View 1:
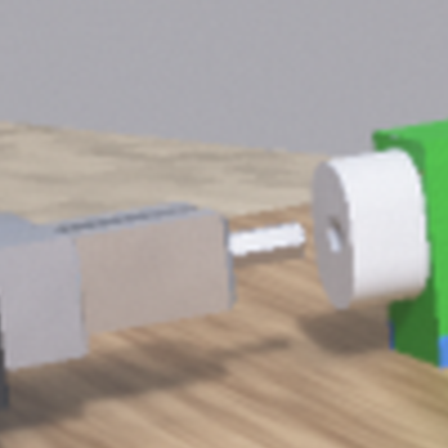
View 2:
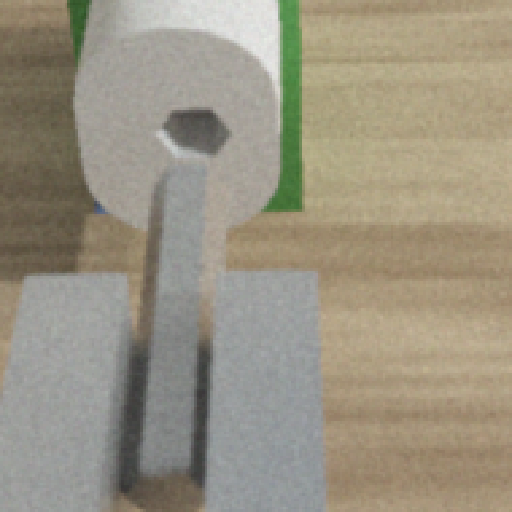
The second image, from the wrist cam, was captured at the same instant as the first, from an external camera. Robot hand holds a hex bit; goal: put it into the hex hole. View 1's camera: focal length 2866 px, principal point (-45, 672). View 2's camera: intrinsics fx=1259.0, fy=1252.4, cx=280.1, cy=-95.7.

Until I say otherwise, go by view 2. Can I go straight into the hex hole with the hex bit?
Yes. It's lined up and straight, so slide it straight in.
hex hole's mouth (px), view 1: (335, 234)
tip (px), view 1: (300, 239)
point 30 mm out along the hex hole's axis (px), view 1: (195, 257)
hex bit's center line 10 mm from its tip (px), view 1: (253, 247)
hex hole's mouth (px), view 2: (194, 133)
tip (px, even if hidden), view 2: (190, 184)
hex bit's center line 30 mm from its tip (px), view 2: (170, 451)
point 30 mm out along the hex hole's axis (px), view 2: (177, 372)
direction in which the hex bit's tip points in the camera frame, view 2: [-0.01, -0.54, 0.84]
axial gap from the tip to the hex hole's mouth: 7.6 mm
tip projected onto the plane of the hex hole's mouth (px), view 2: (194, 133)
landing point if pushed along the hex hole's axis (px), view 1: (335, 233)
